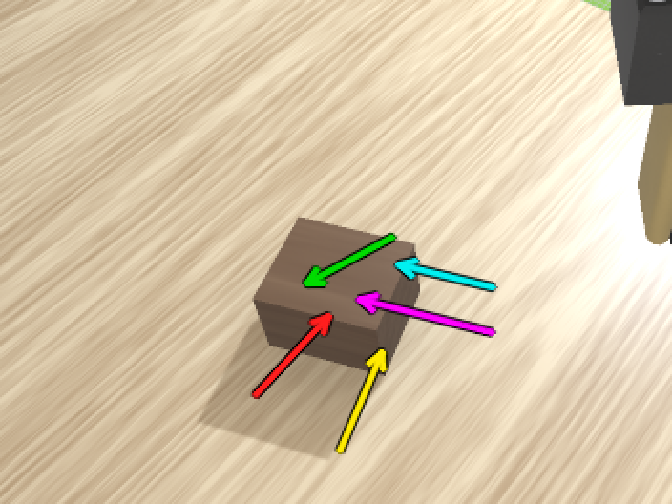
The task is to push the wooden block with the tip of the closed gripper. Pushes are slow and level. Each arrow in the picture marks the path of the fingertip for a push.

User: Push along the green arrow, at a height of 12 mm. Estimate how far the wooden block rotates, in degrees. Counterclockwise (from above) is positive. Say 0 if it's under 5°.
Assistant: 26

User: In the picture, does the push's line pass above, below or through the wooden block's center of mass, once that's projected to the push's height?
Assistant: Above it

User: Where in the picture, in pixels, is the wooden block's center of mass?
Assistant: (341, 294)

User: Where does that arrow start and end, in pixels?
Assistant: From (392, 237) to (306, 283)
